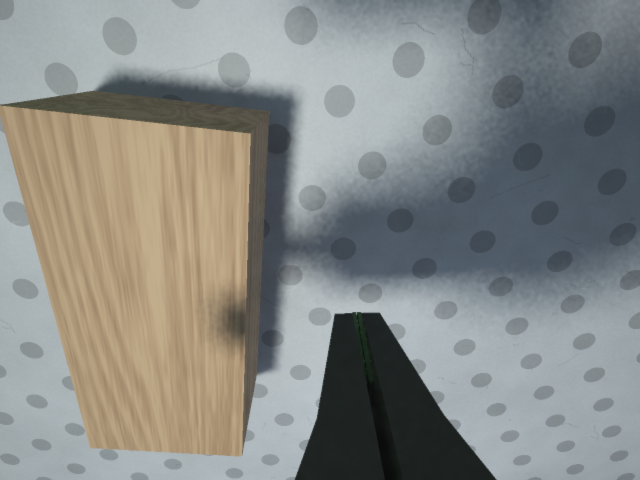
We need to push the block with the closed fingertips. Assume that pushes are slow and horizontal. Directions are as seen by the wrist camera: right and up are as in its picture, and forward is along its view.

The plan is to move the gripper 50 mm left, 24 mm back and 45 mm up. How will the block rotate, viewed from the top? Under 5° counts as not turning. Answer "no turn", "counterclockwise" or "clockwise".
counterclockwise

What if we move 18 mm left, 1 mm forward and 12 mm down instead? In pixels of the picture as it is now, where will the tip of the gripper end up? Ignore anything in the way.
(295, 364)

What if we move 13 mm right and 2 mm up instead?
(401, 316)

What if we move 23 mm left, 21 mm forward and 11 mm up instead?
(284, 276)

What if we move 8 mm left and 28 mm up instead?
(329, 224)
